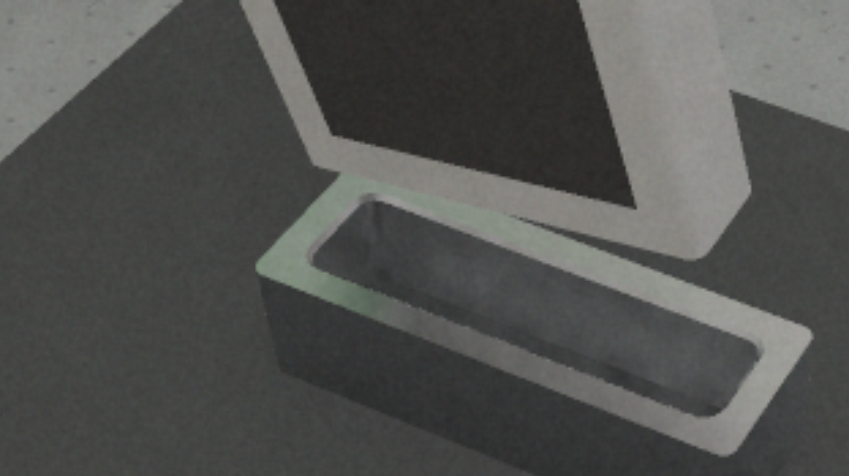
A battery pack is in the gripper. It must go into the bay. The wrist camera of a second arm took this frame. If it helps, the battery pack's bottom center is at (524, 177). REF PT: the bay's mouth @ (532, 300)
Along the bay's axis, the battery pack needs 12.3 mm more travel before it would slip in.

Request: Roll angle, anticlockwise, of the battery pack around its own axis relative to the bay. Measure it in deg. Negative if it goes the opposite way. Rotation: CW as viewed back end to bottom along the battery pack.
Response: -2

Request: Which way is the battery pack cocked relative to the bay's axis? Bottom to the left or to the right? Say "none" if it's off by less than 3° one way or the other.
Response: Right

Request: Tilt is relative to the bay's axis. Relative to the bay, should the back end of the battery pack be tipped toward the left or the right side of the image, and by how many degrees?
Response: Toward the right side, 12 degrees

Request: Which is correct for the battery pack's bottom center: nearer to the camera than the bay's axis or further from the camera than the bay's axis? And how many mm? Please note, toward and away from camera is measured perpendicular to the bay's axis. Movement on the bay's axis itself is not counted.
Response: 2.8 mm further

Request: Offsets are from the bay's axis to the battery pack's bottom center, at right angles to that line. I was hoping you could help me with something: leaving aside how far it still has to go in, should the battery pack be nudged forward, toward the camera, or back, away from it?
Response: forward
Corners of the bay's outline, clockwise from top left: (367, 191), (765, 342), (712, 419), (303, 259)
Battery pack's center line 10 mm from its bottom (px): (494, 86)
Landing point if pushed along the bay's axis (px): (532, 280)
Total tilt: 12°
